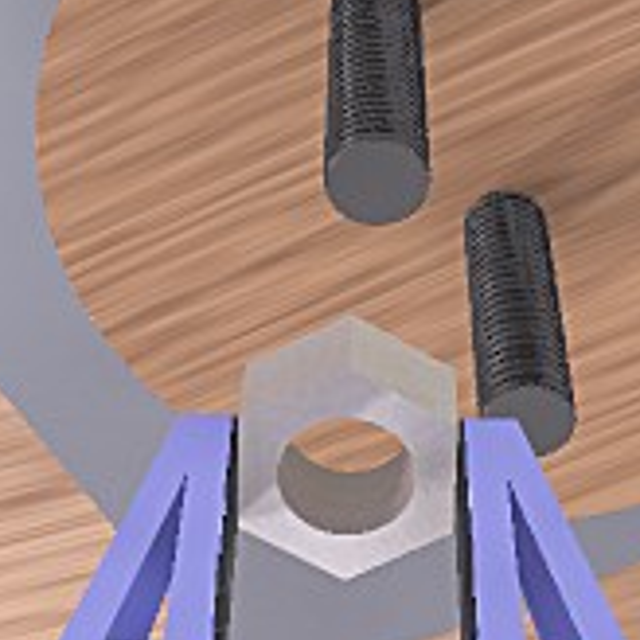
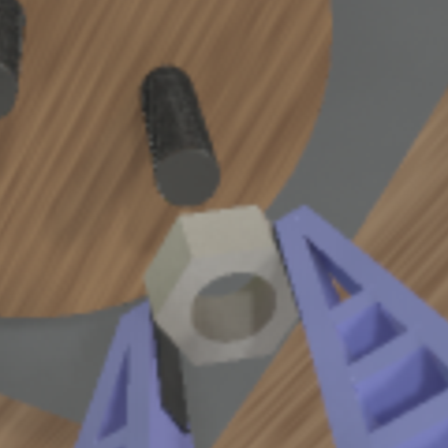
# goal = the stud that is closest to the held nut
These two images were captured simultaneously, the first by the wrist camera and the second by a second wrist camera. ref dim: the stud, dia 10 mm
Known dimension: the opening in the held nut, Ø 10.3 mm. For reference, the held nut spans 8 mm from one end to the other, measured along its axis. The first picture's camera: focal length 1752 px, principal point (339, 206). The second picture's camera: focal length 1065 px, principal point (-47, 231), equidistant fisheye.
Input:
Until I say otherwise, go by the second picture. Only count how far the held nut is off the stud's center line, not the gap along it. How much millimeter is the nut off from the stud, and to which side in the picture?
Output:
1 mm to the right
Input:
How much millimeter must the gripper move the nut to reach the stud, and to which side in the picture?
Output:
1 mm to the left
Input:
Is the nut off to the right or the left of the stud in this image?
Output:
The right
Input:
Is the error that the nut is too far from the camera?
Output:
No
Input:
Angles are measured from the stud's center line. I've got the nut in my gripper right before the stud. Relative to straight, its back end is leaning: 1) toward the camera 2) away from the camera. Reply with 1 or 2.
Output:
2
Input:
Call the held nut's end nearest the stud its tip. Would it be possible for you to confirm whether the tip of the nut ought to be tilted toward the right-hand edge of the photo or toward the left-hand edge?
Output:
It ought to be tilted toward the right-hand edge.
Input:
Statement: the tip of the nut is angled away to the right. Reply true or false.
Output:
false
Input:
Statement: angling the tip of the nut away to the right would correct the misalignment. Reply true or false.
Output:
true
